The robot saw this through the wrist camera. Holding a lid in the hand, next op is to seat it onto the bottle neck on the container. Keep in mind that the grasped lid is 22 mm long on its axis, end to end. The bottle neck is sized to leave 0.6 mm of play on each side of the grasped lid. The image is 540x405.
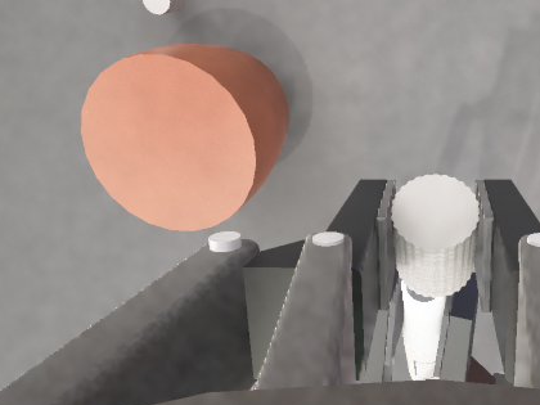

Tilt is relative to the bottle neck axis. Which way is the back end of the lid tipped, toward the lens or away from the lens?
Away from the lens

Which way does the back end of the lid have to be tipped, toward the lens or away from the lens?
Toward the lens

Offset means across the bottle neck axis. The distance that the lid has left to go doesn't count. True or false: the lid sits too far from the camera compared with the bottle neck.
False

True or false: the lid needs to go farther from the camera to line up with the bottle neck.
True

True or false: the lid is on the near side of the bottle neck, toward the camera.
True

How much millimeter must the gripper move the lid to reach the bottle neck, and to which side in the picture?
2.7 mm to the left
